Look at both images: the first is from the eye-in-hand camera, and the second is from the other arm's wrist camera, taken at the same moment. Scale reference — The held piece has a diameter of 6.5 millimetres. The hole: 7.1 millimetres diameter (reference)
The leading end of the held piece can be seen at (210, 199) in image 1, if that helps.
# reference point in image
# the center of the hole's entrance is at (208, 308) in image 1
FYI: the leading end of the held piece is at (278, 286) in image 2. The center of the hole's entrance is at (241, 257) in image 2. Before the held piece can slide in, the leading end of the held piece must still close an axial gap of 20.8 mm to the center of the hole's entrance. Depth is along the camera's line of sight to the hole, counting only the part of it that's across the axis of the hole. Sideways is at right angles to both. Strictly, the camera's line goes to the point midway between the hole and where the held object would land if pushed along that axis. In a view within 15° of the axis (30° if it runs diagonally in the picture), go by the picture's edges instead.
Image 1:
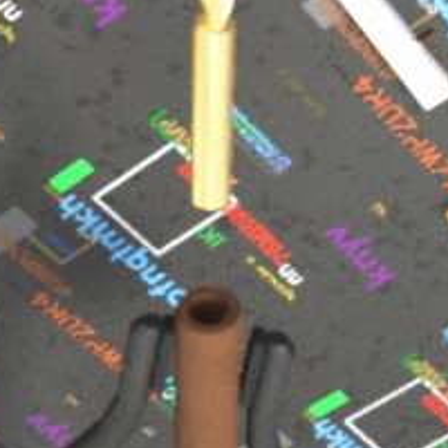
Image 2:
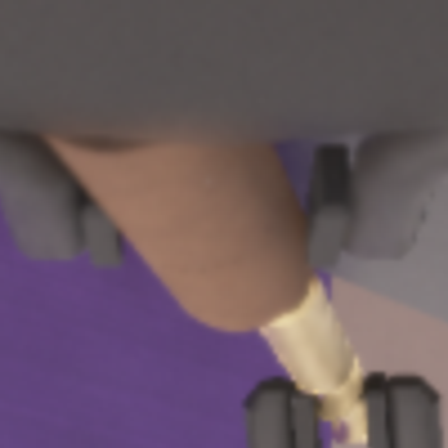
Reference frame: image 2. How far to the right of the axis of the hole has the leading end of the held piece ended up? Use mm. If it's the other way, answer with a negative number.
1
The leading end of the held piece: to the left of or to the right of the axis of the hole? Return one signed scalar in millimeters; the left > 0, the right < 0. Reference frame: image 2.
-1
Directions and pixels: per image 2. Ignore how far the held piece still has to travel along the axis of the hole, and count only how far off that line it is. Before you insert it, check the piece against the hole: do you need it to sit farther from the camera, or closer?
Closer
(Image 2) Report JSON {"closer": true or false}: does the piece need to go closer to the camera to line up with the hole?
{"closer": true}
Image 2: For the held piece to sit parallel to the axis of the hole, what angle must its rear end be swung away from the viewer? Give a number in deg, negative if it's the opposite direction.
0
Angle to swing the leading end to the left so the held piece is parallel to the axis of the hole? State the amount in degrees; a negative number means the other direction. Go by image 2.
0
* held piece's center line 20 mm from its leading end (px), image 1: (212, 95)
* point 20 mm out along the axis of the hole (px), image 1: (210, 213)
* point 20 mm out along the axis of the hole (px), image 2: (276, 314)
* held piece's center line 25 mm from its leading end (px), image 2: (312, 345)
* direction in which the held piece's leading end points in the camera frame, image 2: [-0.15, -0.25, -0.96]
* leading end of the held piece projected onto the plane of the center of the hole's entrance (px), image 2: (242, 223)
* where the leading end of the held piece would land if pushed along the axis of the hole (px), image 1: (208, 297)
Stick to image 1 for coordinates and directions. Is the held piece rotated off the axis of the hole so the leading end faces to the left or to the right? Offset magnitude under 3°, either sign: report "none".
none
